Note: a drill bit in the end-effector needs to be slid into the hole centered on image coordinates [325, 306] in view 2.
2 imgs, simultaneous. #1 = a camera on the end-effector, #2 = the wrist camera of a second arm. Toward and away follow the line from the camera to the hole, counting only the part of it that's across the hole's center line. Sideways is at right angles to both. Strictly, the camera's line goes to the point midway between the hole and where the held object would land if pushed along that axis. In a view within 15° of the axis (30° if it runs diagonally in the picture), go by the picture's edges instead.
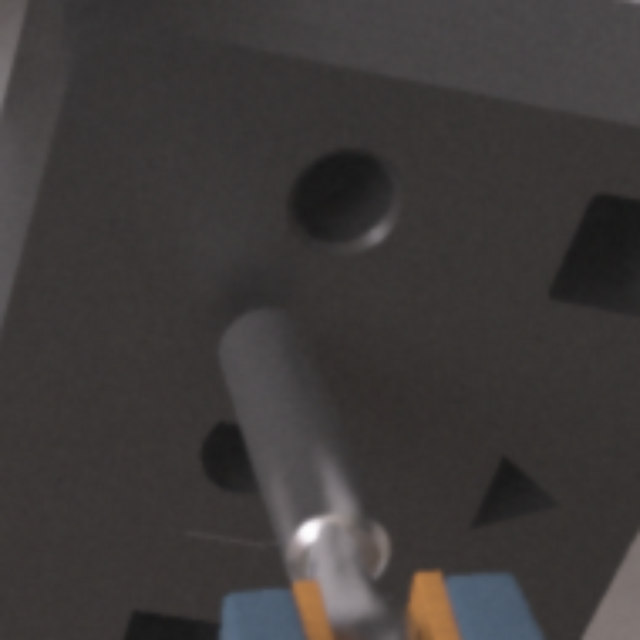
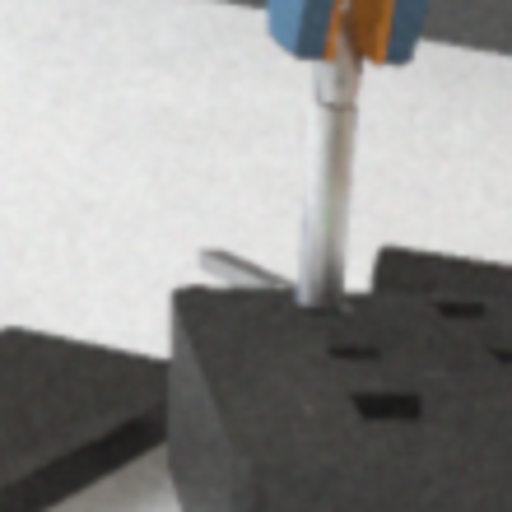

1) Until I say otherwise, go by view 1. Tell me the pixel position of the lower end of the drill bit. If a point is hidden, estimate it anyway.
(262, 344)

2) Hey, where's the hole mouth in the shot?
(344, 202)

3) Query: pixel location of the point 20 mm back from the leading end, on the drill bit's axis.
(312, 484)

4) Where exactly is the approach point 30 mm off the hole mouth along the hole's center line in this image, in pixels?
(425, 415)

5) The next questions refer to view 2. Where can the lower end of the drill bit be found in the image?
(318, 306)

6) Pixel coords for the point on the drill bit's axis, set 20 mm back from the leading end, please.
(329, 168)

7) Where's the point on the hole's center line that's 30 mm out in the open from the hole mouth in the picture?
(337, 107)

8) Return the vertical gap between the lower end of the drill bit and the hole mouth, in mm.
3.2

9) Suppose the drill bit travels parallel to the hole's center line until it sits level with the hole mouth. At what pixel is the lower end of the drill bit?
(317, 327)

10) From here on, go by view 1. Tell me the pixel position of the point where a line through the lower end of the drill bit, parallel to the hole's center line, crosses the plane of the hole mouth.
(256, 323)

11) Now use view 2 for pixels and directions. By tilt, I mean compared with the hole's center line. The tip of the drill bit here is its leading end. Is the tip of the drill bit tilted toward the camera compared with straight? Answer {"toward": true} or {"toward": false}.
{"toward": true}

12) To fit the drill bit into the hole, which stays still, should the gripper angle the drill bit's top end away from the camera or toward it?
Angle the top end 1.7 degrees toward the camera.

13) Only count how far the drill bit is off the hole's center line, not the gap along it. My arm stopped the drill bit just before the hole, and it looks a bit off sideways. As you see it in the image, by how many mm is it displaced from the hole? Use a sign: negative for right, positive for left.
+1.0 mm

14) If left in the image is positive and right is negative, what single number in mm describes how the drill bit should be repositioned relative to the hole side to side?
-1.0 mm

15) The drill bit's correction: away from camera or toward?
Away from the camera.

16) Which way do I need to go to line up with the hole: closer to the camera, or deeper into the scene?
Deeper into the scene.
